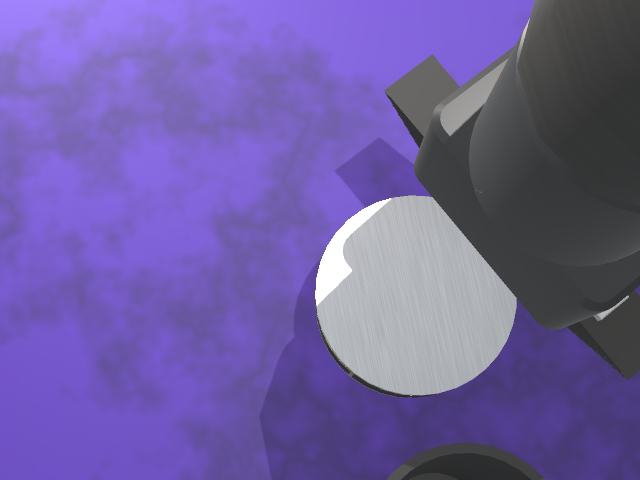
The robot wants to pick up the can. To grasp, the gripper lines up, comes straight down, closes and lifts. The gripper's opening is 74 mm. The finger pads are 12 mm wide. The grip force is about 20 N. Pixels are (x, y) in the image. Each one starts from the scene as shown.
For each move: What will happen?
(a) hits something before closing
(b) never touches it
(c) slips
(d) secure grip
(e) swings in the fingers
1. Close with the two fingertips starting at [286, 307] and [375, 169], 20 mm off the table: c
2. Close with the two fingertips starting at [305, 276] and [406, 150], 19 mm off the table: a
